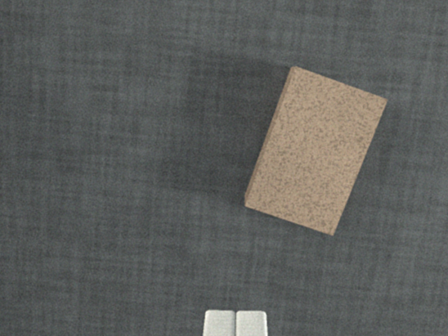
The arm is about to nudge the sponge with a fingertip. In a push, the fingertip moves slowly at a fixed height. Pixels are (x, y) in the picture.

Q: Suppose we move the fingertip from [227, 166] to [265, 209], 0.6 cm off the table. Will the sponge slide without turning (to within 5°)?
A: No.
